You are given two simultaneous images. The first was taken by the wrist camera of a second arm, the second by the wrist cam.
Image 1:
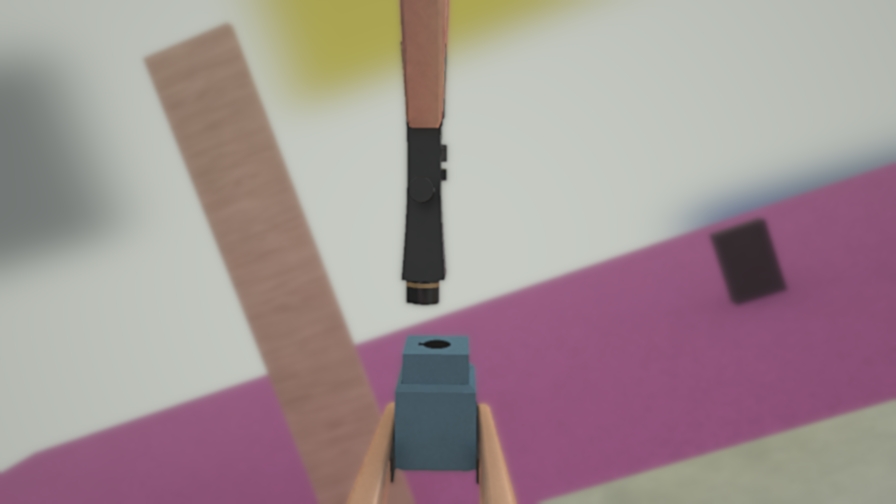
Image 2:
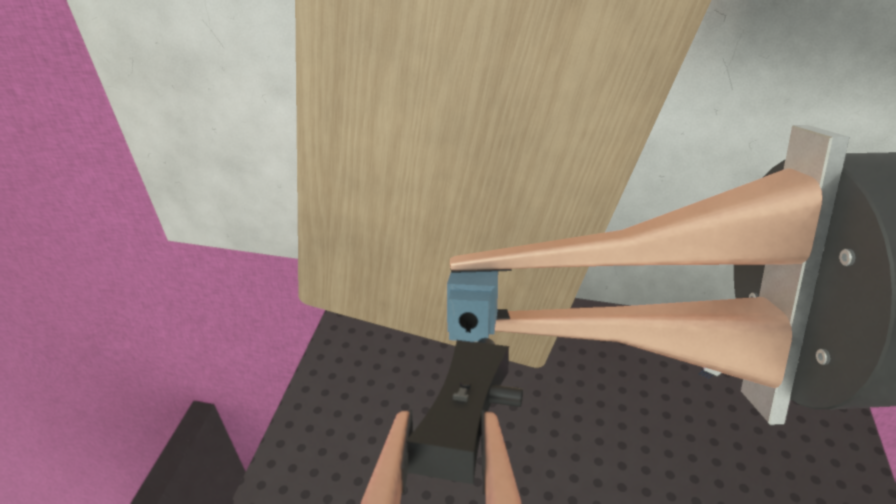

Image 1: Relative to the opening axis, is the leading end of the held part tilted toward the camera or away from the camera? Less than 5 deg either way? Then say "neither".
toward
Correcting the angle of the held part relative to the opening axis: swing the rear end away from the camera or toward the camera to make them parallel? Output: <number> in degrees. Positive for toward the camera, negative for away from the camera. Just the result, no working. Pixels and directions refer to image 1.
7
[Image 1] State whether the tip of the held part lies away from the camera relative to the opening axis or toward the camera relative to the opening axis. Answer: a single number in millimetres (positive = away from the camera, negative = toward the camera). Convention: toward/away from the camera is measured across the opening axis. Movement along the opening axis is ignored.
-6.1
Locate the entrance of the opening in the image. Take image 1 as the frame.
(436, 344)
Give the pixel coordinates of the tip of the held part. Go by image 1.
(425, 303)
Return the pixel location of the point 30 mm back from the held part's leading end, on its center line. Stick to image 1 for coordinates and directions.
(425, 152)
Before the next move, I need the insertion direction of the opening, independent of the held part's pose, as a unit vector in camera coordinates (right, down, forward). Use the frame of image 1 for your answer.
[0.00, 0.98, 0.19]
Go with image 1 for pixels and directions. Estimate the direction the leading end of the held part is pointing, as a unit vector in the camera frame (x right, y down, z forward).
[0.00, 1.00, 0.07]
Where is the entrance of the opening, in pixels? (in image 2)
(468, 321)
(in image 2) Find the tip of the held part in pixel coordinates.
(486, 346)
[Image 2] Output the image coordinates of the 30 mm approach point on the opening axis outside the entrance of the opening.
(456, 375)
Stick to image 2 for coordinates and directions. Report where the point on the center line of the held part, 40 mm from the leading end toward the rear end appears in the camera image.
(451, 434)
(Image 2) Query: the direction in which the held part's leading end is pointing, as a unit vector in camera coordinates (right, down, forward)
[0.26, -0.36, 0.90]
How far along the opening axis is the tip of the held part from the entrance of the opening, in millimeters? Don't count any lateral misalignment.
10.7 mm
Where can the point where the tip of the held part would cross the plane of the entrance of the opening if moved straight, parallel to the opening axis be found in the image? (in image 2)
(489, 328)
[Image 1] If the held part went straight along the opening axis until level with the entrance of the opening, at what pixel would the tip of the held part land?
(425, 354)
